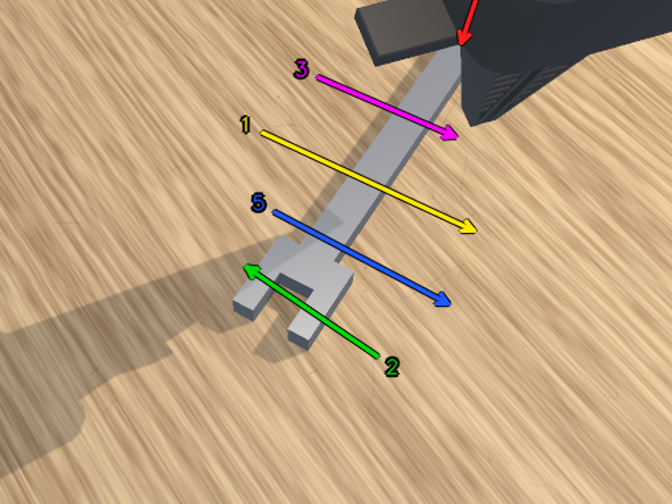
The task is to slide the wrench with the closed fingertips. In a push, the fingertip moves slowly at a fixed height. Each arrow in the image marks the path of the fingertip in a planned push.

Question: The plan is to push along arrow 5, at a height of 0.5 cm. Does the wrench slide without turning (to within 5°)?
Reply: No.
